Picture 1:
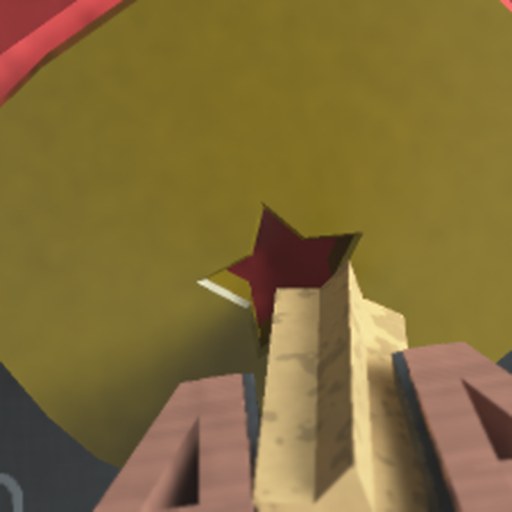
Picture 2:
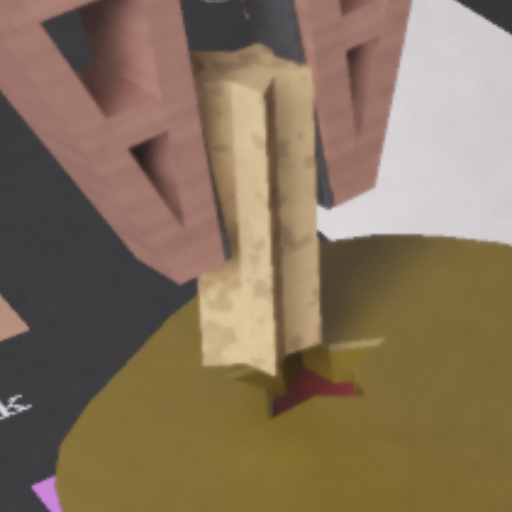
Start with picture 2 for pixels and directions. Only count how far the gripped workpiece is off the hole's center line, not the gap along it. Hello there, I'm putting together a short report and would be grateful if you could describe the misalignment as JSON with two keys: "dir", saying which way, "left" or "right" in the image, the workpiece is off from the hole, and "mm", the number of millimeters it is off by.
{"dir": "left", "mm": 4.1}
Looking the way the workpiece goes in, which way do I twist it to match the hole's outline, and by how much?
Counterclockwise, 27°
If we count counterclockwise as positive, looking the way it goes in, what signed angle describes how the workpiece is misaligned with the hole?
-27°
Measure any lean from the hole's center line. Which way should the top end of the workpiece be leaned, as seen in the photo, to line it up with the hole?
Left
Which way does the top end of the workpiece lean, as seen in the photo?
Right
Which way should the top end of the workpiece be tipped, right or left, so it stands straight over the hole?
It should be tipped left.
